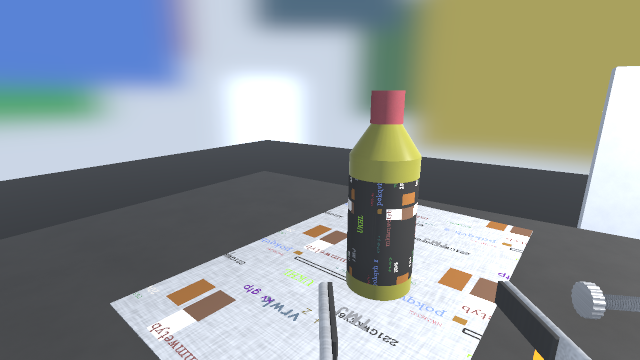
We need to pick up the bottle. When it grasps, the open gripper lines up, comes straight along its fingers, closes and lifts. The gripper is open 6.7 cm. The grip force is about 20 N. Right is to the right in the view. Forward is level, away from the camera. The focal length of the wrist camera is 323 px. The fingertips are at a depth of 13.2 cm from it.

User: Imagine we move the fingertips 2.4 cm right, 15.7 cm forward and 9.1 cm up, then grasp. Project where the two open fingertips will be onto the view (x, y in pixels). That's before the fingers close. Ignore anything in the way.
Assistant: [356, 77] and [439, 78]

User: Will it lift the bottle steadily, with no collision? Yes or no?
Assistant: No

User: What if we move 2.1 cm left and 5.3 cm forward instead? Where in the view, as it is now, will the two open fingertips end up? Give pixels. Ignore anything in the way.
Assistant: [291, 236] and [409, 236]

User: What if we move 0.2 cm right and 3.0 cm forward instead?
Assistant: [333, 257] and [467, 256]
